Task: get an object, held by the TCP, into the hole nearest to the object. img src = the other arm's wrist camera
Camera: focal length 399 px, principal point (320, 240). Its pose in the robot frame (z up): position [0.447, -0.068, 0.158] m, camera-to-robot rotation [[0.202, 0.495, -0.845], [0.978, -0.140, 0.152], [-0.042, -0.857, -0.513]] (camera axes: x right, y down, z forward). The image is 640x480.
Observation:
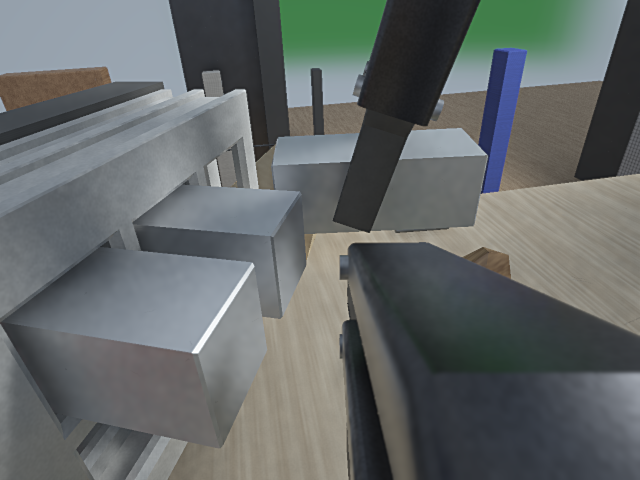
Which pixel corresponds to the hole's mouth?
(232, 191)
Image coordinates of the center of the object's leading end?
(278, 185)
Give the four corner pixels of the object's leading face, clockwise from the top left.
(277, 139), (283, 199), (279, 233), (271, 166)
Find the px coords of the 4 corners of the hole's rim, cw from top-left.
(207, 169), (241, 143), (251, 209), (222, 243)
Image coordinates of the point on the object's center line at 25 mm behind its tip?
(350, 181)
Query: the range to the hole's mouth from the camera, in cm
15.1 cm
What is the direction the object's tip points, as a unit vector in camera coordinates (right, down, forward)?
[-1.00, 0.05, 0.01]
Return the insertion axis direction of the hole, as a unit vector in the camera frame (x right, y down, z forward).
[-0.97, -0.08, 0.22]
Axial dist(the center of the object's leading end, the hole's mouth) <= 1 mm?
no
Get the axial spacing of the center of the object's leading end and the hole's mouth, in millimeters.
18.9
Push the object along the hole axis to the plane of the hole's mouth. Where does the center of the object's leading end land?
(228, 182)
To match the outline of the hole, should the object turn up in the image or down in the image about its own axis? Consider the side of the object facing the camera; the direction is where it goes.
up
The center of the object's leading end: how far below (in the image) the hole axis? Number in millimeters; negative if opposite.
-3.4
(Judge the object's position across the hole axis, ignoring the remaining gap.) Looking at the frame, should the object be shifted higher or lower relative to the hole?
Lower
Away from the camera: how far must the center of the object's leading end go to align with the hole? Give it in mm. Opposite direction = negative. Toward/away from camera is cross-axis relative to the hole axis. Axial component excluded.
3.5
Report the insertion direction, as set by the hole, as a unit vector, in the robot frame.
[-0.42, -0.91, 0.00]
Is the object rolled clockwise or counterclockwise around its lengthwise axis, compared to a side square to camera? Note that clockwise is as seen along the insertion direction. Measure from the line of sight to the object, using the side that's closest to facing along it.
counterclockwise
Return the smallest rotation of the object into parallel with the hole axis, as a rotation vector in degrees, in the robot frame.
[0, 0, -14]
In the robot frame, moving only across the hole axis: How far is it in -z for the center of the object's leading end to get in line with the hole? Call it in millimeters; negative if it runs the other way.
4.5
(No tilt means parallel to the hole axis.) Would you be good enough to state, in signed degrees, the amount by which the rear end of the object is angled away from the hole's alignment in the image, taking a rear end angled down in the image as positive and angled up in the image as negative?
-6.0°
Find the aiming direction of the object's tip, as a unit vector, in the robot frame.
[-0.19, -0.98, 0.00]
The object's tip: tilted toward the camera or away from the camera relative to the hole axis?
toward
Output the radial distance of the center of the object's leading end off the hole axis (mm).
4.9
